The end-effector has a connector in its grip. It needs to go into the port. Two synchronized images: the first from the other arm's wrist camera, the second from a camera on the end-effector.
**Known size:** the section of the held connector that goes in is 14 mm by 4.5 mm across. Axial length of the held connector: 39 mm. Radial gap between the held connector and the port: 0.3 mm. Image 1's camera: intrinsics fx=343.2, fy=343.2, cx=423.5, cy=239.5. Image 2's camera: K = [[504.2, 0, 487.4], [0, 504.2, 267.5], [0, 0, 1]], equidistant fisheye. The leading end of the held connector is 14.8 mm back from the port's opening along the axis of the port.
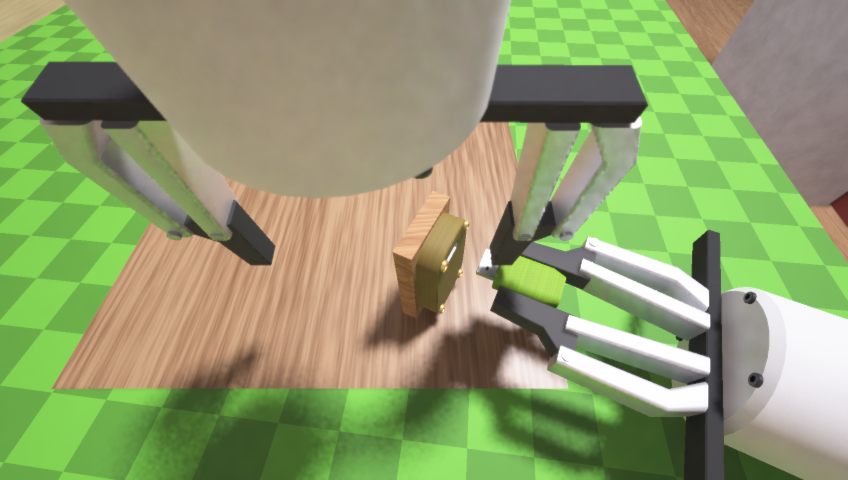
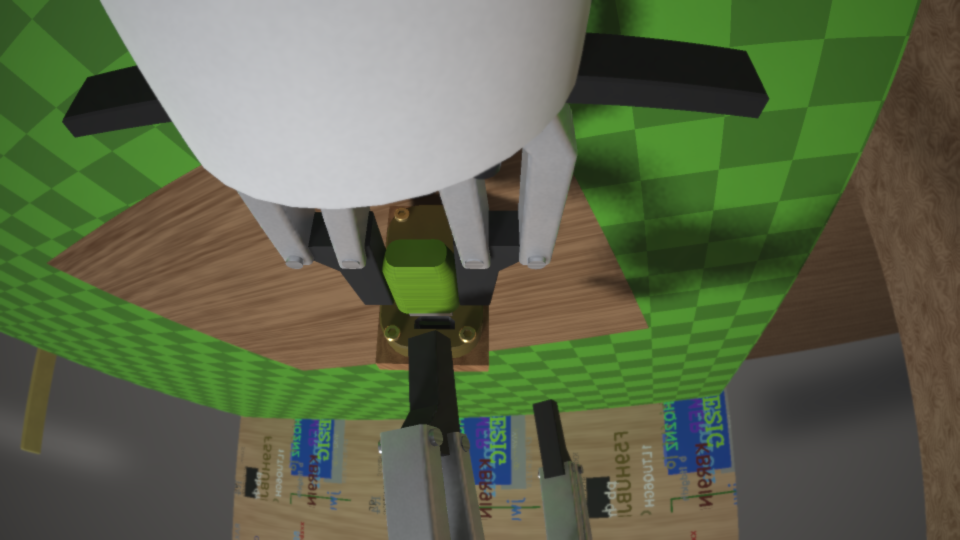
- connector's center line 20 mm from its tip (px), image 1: [520, 277]
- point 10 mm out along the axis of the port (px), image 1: [471, 259]
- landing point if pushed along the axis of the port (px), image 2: [434, 324]
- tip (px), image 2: [431, 309]
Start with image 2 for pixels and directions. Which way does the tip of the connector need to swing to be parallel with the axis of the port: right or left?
left
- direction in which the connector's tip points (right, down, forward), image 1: [-0.91, -0.35, 0.23]
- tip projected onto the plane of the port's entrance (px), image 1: [452, 251]
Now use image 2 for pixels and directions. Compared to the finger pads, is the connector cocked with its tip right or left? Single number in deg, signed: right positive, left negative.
1
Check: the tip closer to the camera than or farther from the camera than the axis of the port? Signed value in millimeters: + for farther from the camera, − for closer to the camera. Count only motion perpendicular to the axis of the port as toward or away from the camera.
-1
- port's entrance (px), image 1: [452, 252]
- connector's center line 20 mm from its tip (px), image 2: [424, 284]
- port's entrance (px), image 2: [434, 322]
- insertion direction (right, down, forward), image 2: [-0.03, 0.43, 0.90]
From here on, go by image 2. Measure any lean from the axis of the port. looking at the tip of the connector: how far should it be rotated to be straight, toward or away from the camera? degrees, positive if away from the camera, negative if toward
+2°
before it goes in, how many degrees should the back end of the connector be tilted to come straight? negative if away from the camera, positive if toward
+2°
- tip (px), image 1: [480, 262]
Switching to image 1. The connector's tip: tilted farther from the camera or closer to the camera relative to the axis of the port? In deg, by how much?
3 deg closer
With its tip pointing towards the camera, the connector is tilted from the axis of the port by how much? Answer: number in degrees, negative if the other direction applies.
3
